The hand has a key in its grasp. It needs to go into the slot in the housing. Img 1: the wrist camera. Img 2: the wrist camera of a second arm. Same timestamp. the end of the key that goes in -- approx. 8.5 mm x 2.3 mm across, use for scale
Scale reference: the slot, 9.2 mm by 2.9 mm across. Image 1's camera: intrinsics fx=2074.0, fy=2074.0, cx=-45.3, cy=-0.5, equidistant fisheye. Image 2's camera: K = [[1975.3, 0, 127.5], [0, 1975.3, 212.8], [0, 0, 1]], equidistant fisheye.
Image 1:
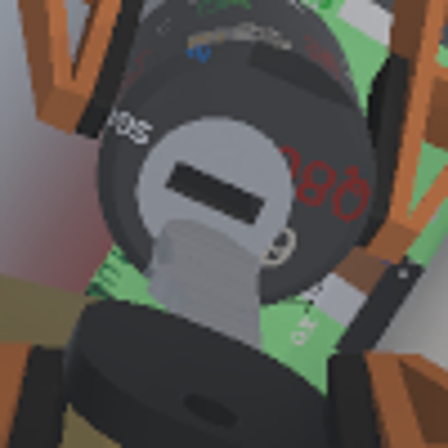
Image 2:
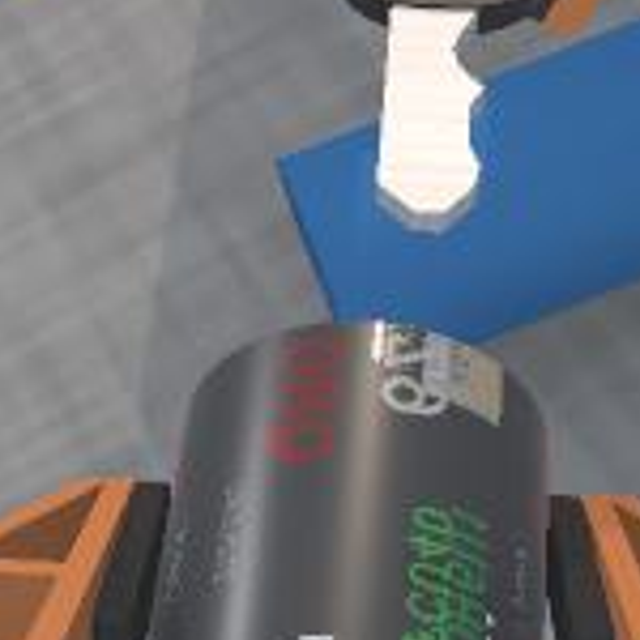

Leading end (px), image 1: (203, 237)
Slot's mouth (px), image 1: (215, 193)
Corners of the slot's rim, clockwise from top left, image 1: (177, 159), (266, 199), (252, 226), (164, 187)
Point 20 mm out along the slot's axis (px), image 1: (215, 260)
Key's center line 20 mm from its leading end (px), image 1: (201, 319)
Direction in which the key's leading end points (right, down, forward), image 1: [0.12, -0.19, 0.97]
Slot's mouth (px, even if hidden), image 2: (385, 444)
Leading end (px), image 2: (427, 221)
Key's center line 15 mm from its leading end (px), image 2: (434, 98)
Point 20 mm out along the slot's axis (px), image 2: (401, 251)
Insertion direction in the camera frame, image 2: [-0.15, 0.70, -0.70]
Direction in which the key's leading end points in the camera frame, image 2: [-0.15, 0.70, -0.70]
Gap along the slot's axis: 21.7 mm
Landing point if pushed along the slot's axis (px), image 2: (414, 429)
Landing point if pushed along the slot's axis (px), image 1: (203, 167)

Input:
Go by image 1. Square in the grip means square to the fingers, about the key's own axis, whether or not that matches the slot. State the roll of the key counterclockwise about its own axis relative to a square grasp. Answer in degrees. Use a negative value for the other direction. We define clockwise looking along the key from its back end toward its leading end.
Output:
-22

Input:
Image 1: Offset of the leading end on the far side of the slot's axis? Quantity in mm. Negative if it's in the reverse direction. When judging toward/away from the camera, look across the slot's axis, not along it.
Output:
-2.5

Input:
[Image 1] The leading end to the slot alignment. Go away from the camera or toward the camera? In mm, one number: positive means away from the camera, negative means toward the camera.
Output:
2.5

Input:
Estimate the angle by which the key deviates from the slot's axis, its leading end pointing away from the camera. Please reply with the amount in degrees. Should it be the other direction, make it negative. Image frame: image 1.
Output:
0
